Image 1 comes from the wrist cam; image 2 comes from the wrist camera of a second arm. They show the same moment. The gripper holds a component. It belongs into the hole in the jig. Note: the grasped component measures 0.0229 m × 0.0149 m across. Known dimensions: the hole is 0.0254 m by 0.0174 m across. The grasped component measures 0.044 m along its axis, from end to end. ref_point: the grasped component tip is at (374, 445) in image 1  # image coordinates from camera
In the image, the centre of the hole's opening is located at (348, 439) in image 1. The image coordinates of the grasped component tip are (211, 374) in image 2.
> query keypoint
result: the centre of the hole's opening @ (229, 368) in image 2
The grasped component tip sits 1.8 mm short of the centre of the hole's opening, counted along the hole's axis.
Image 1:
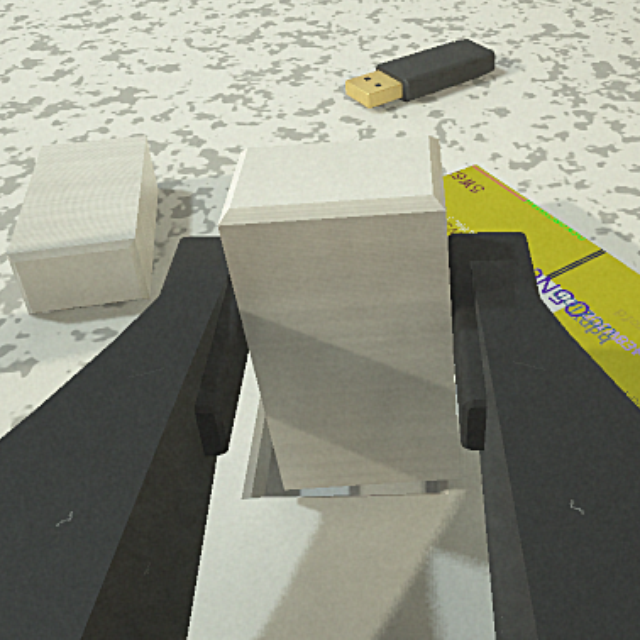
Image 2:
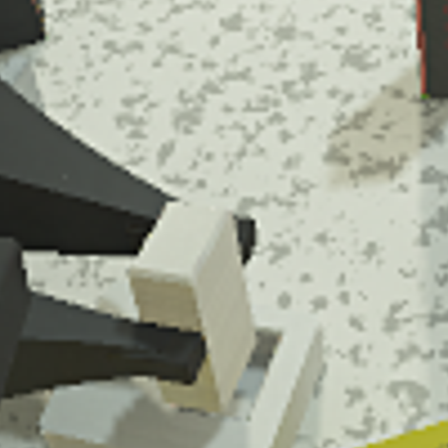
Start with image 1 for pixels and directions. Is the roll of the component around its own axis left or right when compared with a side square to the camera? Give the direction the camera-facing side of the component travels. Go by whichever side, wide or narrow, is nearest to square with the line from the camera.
left

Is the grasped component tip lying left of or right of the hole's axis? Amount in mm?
right, 3 mm

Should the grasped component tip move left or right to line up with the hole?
left

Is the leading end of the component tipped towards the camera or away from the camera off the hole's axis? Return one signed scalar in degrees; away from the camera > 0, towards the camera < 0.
-1

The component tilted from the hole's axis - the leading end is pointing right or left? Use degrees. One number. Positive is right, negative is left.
4

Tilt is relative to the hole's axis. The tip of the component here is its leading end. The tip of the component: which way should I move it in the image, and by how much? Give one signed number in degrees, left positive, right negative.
4°

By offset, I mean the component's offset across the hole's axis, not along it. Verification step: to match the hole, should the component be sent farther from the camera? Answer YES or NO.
YES

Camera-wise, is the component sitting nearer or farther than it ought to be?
nearer
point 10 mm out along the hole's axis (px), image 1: (344, 389)
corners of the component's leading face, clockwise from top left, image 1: (304, 415), (445, 406), (450, 477), (295, 487)
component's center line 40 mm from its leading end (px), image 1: (339, 202)
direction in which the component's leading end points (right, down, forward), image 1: [0.06, 0.81, 0.58]
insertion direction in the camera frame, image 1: [0.00, 0.81, 0.58]
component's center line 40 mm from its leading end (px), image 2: (182, 251)
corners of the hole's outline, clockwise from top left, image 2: (213, 321), (280, 333), (246, 418), (176, 404)
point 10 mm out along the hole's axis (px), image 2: (221, 342)
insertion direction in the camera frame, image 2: [0.06, 0.68, 0.73]
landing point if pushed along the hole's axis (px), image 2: (213, 378)
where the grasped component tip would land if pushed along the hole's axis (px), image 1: (374, 453)

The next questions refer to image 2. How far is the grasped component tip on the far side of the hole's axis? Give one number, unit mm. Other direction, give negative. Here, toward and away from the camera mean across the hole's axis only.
-2

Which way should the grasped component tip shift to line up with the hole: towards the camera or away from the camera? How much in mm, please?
away, 2 mm
